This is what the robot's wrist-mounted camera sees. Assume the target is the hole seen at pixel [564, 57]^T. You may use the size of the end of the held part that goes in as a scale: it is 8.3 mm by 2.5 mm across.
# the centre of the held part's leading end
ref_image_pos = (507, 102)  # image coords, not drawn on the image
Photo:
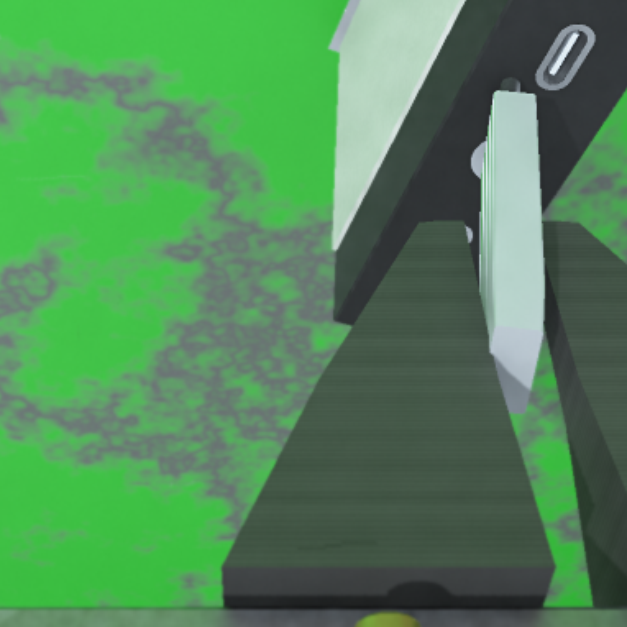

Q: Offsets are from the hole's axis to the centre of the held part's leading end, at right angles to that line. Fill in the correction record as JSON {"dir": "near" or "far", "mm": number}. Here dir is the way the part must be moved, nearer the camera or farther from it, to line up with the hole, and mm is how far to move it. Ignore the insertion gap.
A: {"dir": "near", "mm": 3.9}
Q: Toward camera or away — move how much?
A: 3.9 mm toward the camera.
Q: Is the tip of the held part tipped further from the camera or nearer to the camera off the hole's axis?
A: Further
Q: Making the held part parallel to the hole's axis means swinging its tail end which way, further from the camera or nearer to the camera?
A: Further
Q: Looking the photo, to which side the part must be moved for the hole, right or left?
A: Right
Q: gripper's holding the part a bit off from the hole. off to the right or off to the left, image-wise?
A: to the left
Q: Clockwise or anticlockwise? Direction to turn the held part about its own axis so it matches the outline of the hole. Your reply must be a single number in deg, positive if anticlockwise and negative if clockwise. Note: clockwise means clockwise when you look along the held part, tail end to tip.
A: -18
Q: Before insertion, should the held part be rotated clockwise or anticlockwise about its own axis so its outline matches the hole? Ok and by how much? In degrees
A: Clockwise, 18°
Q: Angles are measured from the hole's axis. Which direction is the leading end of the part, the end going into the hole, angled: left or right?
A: right
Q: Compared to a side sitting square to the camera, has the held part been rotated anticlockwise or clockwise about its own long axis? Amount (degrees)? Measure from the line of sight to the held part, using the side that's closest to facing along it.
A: Clockwise, 8°
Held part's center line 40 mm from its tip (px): (509, 323)
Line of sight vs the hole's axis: 36°
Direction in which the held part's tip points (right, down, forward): [0.16, -0.60, 0.78]
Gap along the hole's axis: 1.8 mm
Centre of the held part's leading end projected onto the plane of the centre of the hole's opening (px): (506, 94)
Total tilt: 6°
